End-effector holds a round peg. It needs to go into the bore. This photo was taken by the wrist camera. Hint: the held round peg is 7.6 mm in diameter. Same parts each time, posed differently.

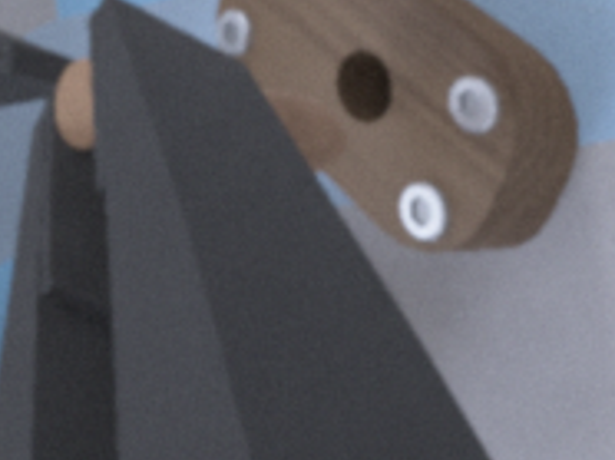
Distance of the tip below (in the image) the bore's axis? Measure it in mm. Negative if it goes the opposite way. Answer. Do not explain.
+6
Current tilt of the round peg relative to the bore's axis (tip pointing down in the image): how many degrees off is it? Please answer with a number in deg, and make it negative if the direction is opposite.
+3
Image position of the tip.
(334, 138)

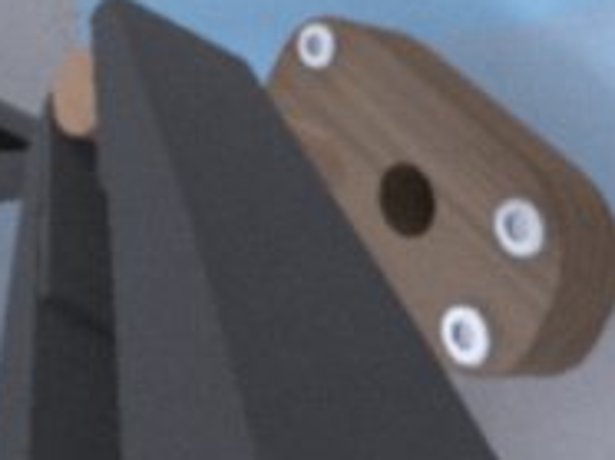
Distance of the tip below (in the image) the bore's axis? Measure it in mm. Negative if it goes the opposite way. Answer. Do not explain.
-2
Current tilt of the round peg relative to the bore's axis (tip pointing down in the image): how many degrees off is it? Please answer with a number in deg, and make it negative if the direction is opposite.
+6
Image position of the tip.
(332, 173)

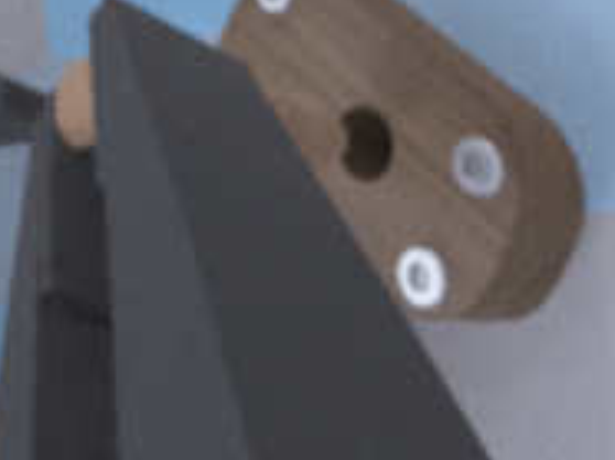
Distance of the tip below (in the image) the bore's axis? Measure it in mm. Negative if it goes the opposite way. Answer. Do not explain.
0
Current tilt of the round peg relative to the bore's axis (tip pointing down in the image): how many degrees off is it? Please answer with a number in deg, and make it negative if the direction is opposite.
0
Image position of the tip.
(334, 138)
